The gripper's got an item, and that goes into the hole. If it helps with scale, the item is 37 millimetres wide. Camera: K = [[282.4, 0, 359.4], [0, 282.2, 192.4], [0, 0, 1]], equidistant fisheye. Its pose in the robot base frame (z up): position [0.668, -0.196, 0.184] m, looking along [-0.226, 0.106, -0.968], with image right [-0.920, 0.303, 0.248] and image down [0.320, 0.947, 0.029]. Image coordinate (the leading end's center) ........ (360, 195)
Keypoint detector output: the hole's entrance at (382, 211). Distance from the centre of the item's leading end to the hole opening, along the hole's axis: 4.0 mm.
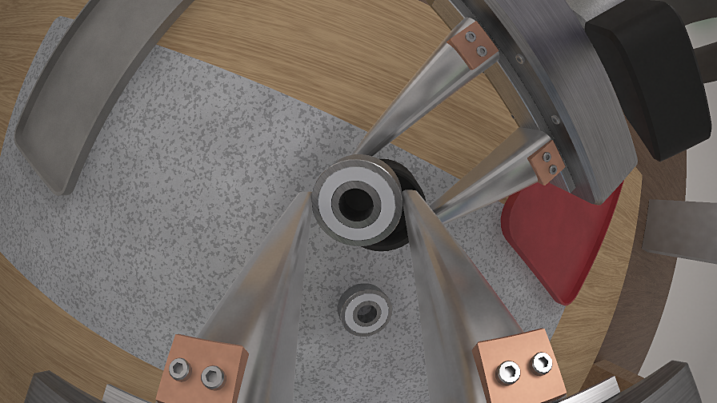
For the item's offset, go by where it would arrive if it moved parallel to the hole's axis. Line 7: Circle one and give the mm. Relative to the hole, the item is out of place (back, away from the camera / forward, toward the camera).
Forward, toward the camera, 8.9 mm
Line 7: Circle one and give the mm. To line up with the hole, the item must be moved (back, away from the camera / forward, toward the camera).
Back, away from the camera, 8.9 mm
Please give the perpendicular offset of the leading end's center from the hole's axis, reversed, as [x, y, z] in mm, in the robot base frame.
[-7.1, 11.3, 0.7]
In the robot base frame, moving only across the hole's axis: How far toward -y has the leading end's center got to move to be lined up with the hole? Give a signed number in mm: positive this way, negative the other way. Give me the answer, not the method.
-11.3
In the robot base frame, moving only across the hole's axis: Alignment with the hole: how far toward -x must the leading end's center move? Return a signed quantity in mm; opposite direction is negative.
7.1
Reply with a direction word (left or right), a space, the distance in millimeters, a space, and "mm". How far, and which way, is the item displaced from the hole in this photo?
left 10.0 mm
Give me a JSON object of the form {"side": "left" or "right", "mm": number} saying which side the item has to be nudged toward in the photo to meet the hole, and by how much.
{"side": "right", "mm": 10.0}
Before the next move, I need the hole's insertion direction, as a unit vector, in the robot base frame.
[-0.34, -0.16, -0.93]
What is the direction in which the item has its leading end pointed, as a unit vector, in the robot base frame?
[-0.42, -0.13, -0.90]
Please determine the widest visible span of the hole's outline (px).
80 px
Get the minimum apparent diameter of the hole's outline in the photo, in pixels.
74 px
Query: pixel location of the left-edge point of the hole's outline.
(342, 211)
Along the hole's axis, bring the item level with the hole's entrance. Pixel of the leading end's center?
(360, 193)
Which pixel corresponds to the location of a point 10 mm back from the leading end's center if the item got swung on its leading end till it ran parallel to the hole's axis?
(359, 203)
